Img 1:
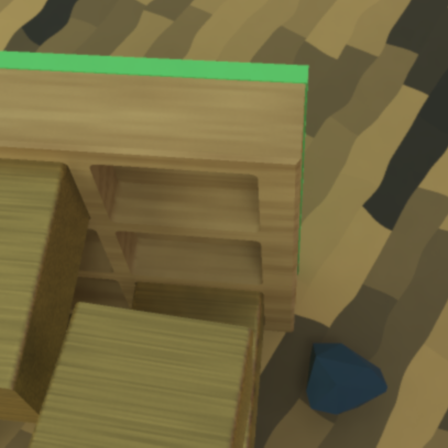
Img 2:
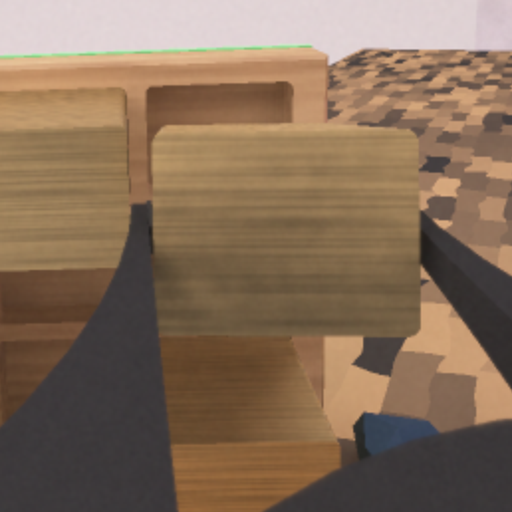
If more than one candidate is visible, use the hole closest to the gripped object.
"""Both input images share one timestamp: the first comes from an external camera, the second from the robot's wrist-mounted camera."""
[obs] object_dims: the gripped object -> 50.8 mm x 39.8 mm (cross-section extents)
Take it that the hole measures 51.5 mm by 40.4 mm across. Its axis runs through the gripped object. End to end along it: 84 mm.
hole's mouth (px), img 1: [178, 200]
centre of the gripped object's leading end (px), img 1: [167, 348]
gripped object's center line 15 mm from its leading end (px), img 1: [155, 396]
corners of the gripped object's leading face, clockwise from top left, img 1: [74, 301], [253, 327], [252, 391], [93, 366]
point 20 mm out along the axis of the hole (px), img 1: [170, 258]
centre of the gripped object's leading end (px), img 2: [246, 190]
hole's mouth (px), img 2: [219, 140]
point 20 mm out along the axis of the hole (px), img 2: [227, 153]
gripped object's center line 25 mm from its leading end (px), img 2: [254, 200]
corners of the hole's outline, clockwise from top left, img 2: [145, 86], [293, 81], [292, 193], [148, 197]
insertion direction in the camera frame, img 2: [0.02, -0.19, 0.98]
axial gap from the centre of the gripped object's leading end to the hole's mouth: 46.2 mm
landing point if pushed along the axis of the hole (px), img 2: [226, 155]
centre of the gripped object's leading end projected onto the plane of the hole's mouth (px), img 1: [187, 208]
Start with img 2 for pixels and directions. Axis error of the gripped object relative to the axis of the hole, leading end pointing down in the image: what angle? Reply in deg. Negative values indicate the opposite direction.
10
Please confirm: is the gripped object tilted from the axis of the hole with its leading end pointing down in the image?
yes
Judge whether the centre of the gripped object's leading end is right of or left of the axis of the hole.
right
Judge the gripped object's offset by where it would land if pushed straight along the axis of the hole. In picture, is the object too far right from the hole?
Yes
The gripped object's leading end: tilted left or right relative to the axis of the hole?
right
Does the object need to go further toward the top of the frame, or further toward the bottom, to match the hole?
Further toward the top
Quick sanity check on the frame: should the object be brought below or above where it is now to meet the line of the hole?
Above
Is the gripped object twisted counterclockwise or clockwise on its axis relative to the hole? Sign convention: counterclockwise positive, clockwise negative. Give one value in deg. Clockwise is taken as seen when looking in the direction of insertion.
-1
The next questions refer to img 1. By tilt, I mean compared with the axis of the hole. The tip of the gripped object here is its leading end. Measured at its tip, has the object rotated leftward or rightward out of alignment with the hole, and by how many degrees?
Rightward, 5°
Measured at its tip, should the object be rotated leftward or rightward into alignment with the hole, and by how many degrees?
Leftward, 5°
